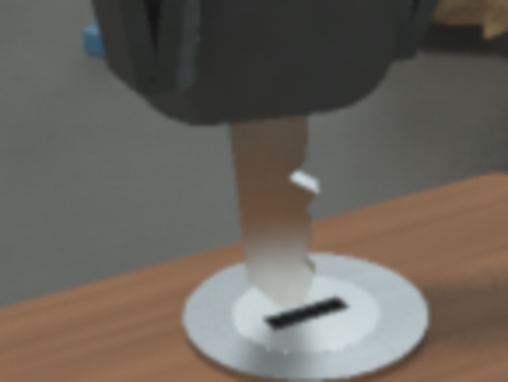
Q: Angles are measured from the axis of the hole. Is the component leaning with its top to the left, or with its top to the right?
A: Top to the left

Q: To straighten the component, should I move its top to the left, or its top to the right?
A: Top to the right

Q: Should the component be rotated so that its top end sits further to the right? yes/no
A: yes

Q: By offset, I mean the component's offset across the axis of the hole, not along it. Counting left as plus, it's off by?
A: 1.3 mm

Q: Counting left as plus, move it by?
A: -1.3 mm

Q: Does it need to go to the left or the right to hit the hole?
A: right

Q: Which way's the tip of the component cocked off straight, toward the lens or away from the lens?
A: Away

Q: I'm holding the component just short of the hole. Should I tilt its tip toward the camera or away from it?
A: Toward the camera.

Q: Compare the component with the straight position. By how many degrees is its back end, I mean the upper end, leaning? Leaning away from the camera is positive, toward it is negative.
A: -2.8°

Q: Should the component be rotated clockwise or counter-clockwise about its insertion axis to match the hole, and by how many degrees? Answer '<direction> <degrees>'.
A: counter-clockwise 26.8
